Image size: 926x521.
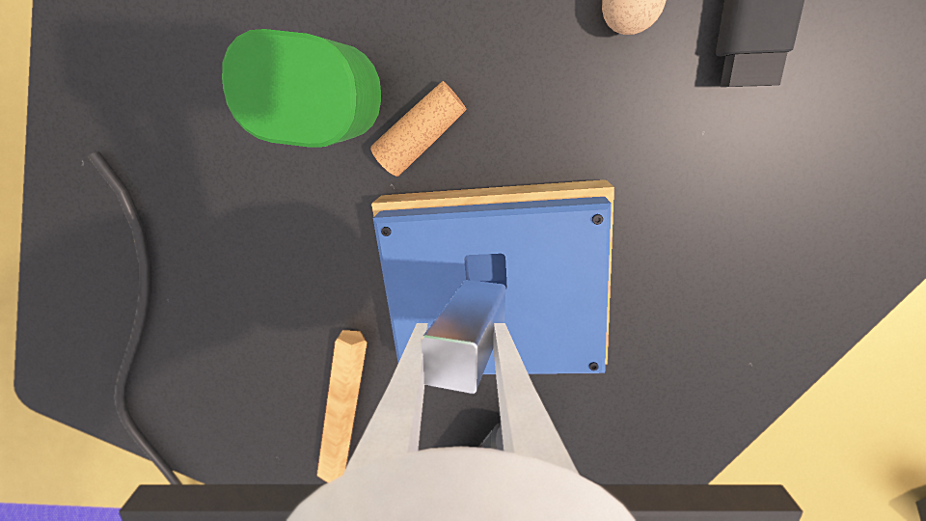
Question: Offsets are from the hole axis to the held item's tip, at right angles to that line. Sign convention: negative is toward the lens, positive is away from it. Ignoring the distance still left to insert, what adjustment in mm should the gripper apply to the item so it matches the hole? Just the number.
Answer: -3.4
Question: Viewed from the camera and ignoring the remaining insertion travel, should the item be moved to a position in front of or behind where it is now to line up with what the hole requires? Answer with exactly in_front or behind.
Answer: in_front
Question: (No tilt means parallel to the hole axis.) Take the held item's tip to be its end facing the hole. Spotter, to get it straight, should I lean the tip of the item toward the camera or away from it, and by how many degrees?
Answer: Toward the camera, 2.4°
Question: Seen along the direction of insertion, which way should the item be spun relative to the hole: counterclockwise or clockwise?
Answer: It should be spun counterclockwise.
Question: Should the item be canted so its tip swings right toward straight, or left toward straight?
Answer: Left
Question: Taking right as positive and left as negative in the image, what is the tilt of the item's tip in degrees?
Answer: 10.2°
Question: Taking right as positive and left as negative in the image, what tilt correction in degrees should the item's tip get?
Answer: -10.2°
